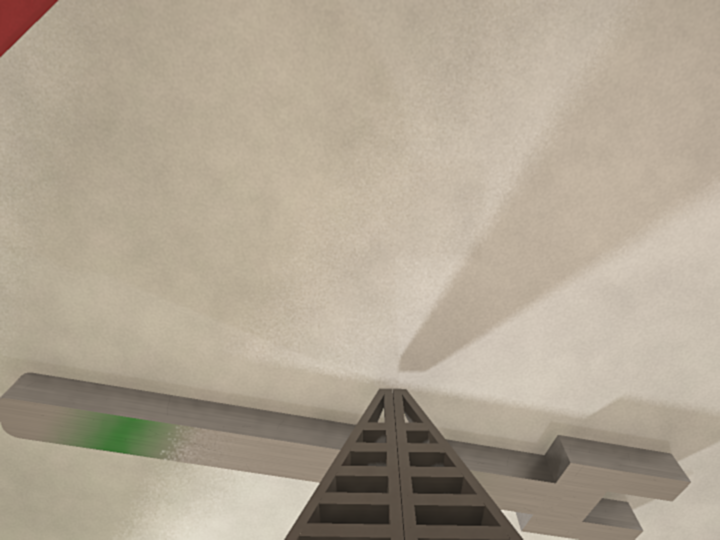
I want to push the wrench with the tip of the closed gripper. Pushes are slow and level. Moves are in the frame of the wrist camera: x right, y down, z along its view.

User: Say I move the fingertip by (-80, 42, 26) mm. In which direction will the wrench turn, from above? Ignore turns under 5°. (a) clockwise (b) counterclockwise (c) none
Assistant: b

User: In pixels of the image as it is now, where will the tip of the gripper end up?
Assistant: (172, 485)

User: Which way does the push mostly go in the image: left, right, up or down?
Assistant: left

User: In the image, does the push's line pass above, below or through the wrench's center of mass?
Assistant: Above it

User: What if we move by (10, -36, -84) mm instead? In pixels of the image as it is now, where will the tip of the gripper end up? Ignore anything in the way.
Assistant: (532, 291)
